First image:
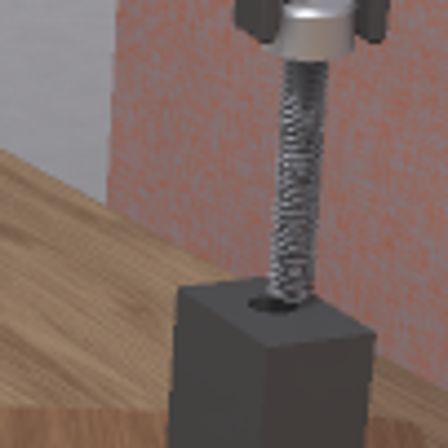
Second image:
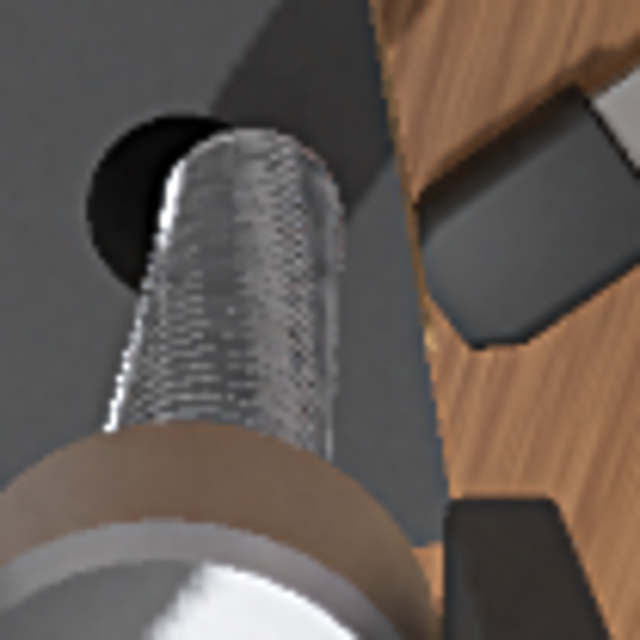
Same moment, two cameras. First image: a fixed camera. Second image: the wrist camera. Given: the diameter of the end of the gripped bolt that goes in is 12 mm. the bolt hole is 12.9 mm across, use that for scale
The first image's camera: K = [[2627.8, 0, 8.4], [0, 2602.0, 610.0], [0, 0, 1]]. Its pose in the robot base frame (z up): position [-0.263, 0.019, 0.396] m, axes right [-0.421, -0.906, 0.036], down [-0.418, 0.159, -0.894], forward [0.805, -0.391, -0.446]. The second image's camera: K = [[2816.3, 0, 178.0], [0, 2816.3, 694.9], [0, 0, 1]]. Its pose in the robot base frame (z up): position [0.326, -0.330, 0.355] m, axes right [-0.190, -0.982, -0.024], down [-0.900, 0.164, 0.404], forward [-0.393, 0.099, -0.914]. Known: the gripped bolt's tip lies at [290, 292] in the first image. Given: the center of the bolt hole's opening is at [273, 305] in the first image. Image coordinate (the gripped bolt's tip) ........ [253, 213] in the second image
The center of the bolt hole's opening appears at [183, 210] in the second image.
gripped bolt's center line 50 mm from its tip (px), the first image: [303, 106]
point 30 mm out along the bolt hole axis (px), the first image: [282, 192]
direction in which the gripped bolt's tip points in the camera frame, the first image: [-0.01, 0.86, 0.51]
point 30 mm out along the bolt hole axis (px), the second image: [171, 340]
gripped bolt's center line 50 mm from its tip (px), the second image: [208, 519]
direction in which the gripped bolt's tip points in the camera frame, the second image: [0.07, -0.46, 0.89]
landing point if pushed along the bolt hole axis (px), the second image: [253, 202]
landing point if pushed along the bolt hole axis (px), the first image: [289, 303]

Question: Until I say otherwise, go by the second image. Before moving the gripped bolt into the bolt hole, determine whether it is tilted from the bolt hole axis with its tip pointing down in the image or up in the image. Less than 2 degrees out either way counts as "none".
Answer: up

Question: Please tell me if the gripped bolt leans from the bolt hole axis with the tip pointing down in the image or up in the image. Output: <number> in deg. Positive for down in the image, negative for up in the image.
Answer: -3

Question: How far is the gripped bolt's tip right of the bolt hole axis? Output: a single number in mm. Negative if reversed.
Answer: 4.7

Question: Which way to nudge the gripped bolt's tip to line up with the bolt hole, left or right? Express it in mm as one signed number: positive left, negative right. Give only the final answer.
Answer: 4.7

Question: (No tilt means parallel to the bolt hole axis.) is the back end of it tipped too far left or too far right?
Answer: left

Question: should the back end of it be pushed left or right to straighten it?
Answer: right

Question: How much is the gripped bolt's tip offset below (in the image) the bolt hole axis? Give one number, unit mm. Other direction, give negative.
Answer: -0.6
